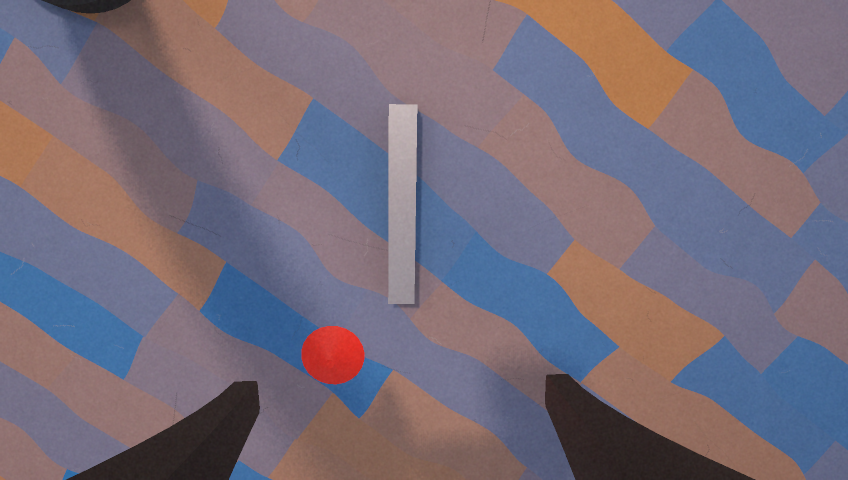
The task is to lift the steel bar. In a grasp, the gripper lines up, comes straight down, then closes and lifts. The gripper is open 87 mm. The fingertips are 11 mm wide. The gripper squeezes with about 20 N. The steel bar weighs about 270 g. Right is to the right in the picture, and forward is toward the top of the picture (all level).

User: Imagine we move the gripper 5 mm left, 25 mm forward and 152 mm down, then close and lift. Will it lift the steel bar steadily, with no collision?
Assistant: No
